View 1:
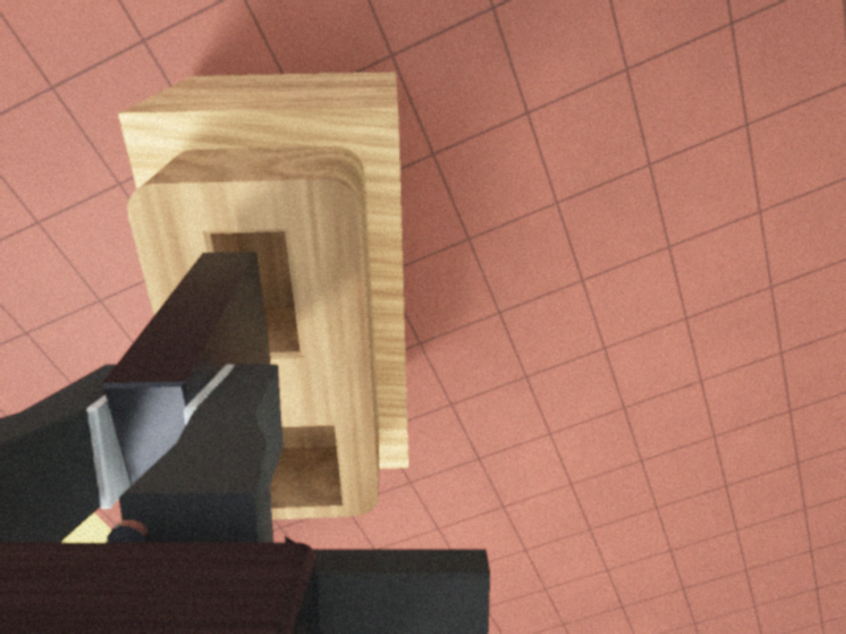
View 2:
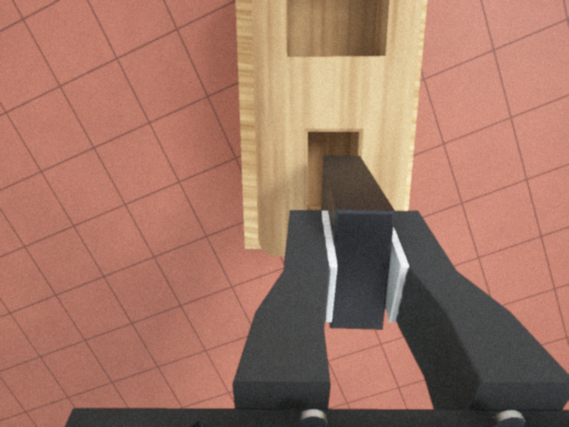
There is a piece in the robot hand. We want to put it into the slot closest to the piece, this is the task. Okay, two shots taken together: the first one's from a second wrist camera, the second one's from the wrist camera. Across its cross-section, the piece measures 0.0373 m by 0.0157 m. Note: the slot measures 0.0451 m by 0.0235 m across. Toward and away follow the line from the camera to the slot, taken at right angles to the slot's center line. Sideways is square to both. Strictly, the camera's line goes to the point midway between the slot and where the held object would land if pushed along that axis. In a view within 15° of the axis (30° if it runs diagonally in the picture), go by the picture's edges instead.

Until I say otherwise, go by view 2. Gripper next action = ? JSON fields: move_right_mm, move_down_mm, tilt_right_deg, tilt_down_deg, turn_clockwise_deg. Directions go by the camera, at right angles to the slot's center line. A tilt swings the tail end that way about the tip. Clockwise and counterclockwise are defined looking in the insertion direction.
{"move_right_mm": -2.2, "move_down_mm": -4.0, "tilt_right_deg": 0, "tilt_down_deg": -2, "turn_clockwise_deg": -1}
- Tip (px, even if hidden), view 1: (239,308)
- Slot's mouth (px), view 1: (256,298)
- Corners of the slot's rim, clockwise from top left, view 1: (208,235), (284,233), (300,354), (232,356)
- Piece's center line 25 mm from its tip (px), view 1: (218,349)
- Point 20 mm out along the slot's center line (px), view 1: (244,328)
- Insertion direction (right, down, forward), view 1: [-0.05, -0.49, 0.87]
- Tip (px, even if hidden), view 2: (339,196)
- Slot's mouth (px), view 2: (332,180)
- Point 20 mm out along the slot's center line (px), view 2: (335,191)
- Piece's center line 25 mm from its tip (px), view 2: (344,216)
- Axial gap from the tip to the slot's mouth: 14.2 mm
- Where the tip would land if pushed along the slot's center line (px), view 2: (336,188)
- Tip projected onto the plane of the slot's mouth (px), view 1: (248,287)
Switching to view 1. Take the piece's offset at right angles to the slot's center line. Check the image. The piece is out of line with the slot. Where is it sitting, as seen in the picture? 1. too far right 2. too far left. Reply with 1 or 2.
2
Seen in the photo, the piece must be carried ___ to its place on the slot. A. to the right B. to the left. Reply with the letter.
A
